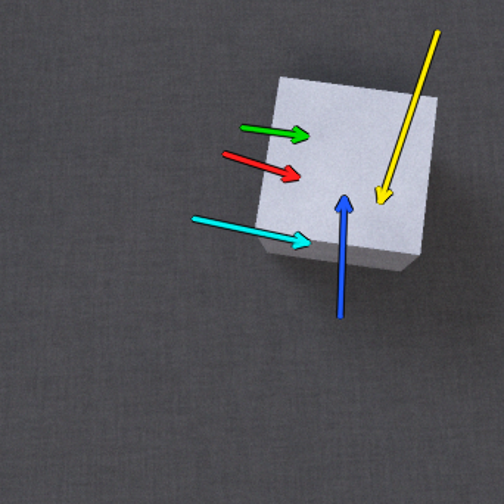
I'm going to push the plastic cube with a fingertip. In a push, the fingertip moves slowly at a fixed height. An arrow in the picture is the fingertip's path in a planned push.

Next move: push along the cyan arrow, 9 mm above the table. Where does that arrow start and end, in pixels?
From (194, 218) to (307, 242)

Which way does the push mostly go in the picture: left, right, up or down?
right

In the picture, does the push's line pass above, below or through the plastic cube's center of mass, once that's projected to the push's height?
Below it

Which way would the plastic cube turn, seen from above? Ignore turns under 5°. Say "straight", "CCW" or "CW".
CCW
